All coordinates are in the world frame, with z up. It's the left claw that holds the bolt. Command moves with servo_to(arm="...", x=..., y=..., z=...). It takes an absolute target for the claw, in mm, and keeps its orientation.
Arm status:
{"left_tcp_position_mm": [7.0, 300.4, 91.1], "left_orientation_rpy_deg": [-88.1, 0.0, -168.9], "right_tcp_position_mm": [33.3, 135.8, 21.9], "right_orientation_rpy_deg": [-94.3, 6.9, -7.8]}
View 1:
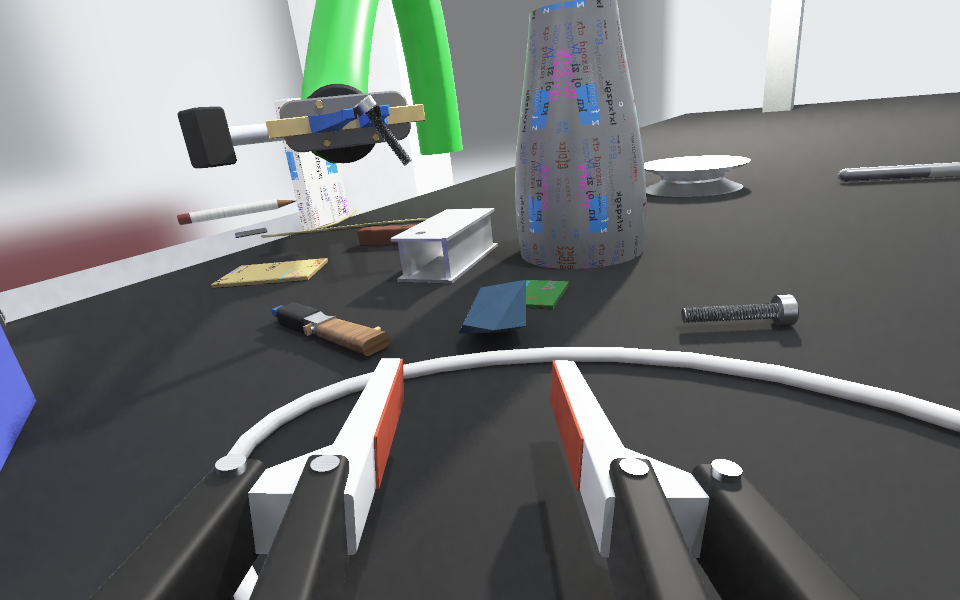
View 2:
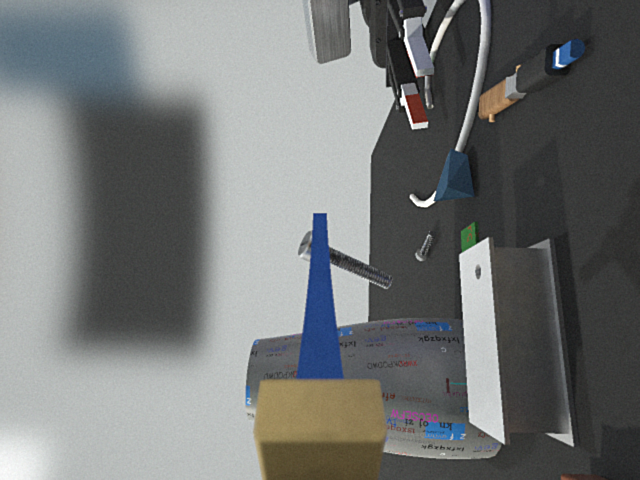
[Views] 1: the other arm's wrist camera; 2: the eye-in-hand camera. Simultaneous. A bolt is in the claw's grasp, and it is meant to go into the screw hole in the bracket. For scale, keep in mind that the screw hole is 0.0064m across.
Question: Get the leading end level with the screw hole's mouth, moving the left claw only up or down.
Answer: servo_to(arm="left", x=7.0, y=300.4, z=53.3)
